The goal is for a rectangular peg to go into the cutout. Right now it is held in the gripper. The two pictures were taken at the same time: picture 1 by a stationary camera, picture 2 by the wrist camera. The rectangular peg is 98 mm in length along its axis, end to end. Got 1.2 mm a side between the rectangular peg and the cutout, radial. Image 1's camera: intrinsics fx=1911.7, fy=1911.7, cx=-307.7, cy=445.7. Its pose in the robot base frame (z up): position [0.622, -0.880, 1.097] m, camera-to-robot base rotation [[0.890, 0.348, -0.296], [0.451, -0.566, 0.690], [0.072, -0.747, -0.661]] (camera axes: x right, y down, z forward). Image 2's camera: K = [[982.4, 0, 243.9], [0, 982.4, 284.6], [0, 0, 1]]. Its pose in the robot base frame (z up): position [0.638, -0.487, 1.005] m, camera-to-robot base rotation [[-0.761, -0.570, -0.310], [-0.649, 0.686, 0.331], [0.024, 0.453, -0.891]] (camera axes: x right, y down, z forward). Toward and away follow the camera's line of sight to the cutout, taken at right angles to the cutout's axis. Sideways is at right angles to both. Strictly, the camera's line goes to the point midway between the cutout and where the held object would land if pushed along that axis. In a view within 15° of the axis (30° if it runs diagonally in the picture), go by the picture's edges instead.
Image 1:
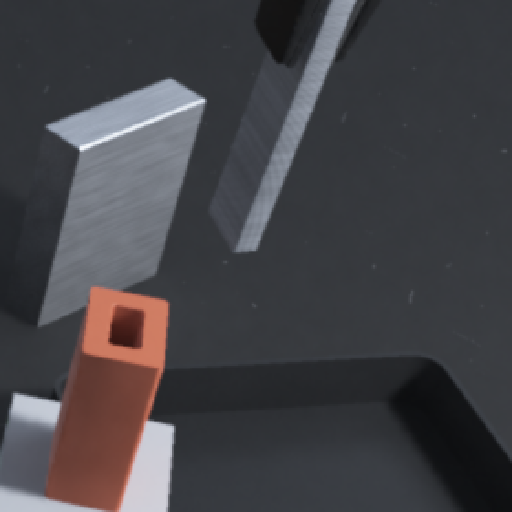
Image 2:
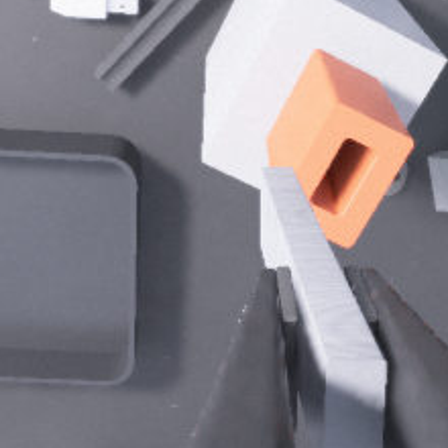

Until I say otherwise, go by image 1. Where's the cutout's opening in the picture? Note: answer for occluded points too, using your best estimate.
(126,326)
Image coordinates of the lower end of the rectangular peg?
(232,229)
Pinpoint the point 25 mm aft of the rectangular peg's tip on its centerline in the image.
(259,157)
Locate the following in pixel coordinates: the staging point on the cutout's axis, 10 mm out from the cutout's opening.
(134,297)
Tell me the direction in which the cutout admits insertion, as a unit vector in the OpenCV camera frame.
[-0.07, 0.75, 0.66]
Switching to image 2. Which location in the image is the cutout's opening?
(343,177)
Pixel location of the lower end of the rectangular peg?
(276,206)
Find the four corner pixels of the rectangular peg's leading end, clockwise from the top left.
(260,167), (293,166), (292,244), (260,245)
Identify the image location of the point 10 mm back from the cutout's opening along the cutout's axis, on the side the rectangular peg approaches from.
(348,193)
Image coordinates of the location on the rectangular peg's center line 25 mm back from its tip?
(288,241)
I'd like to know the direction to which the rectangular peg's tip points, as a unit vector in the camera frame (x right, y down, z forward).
[-0.06, -0.33, 0.94]
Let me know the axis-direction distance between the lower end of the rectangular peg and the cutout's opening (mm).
36.1
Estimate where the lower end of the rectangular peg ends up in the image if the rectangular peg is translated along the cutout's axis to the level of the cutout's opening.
(268,148)
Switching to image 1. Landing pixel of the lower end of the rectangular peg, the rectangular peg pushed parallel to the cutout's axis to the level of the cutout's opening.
(198,337)
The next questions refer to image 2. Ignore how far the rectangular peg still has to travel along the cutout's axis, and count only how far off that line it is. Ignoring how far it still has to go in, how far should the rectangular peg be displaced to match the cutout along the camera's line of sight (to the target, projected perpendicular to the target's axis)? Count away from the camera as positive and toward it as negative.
+11.8 mm
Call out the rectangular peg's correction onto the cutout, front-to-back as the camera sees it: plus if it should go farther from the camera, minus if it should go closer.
+11.8 mm
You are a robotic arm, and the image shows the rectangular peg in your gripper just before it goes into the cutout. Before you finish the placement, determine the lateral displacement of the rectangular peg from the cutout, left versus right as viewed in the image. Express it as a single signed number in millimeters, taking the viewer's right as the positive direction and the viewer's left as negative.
-15.9 mm
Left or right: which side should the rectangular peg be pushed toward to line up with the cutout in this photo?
right
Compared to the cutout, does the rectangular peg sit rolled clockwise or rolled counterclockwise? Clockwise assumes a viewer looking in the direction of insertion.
counterclockwise
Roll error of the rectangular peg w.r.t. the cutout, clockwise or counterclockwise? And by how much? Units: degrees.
27° counterclockwise
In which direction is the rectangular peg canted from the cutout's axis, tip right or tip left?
left
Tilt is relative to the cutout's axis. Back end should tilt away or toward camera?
away
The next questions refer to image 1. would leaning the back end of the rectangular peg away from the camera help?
yes
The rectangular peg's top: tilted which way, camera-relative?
Toward the camera.
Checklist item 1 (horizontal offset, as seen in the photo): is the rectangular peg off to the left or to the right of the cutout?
Right
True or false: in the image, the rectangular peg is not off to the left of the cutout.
True
